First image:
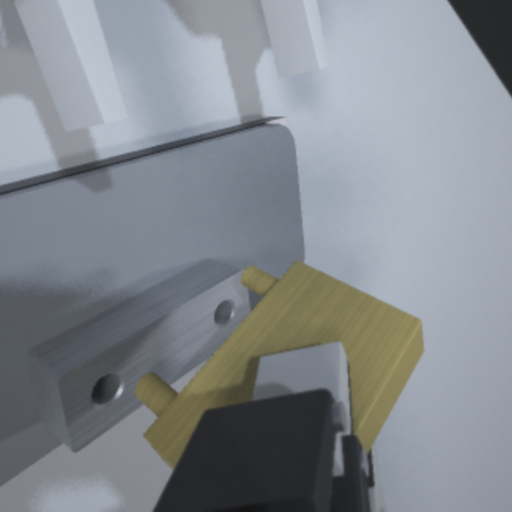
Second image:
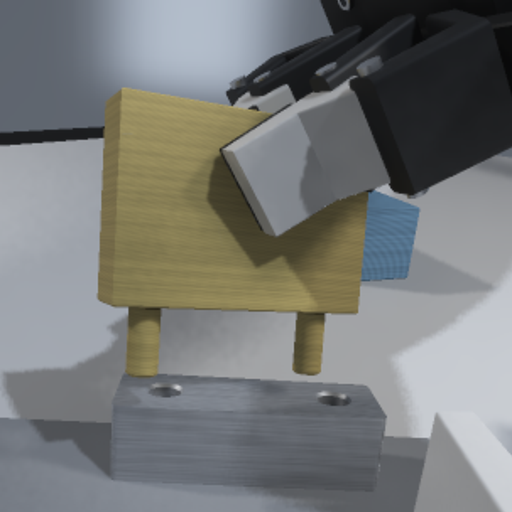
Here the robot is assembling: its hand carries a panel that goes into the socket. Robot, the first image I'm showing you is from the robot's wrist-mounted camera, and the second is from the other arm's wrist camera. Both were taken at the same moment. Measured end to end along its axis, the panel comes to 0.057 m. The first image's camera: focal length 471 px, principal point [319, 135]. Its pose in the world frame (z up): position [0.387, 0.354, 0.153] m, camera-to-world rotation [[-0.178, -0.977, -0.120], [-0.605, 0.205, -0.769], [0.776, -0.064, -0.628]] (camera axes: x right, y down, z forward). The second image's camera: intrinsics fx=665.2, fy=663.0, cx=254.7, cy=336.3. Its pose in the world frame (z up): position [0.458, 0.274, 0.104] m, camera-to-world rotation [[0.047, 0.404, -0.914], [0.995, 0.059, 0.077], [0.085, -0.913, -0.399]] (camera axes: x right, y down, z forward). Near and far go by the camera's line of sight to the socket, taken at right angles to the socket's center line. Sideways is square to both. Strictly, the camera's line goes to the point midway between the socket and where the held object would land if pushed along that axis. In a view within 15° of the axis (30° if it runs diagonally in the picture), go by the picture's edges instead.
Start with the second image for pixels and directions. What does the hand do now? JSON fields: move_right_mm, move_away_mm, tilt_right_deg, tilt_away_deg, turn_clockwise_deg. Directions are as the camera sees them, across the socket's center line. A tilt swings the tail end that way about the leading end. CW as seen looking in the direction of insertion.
{"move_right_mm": 5.2, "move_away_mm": 7.2, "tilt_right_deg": 0, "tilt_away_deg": -9, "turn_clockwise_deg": 21}
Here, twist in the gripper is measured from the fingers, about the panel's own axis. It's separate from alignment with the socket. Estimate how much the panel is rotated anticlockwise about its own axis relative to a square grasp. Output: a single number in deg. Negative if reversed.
0
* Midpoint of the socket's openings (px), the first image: [172, 347]
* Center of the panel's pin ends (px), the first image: [200, 324]
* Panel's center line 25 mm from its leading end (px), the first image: [262, 366]
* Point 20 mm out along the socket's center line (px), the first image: [217, 372]
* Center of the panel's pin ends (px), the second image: [228, 374]
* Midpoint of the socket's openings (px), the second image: [249, 394]
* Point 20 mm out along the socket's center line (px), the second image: [255, 314]
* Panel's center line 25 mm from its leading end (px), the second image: [235, 264]
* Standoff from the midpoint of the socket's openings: 0.0073 m
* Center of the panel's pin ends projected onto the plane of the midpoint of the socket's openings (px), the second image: [226, 403]
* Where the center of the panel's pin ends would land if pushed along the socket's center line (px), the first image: [185, 317]
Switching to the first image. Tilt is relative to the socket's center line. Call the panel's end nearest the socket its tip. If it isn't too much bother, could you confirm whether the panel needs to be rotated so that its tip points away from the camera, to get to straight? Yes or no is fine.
Yes
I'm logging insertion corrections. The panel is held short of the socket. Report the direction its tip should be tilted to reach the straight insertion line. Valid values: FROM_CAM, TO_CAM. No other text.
FROM_CAM
